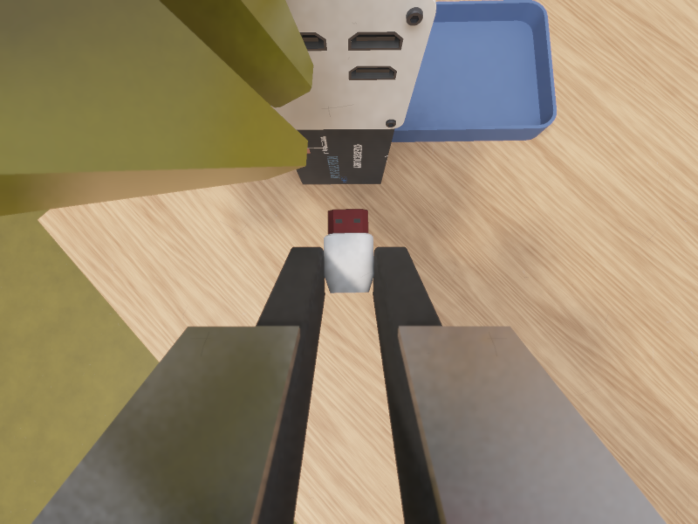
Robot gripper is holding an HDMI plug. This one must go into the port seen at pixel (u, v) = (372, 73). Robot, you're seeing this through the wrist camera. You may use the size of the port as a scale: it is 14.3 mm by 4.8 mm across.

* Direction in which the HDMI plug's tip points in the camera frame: [-0.02, -0.99, 0.12]

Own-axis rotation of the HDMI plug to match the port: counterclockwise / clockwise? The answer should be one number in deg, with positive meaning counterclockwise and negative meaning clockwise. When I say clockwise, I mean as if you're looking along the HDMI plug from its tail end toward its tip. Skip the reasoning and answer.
1
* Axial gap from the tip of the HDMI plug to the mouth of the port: 44.3 mm
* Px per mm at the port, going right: 3.0

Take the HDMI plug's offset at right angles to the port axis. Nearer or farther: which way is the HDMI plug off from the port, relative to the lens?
Farther

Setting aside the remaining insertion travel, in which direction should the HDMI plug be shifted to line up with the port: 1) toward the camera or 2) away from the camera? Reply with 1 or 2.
1
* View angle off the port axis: 52°
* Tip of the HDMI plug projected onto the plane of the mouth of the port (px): (347, 91)
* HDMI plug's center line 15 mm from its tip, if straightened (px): (347, 253)
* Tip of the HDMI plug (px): (347, 210)
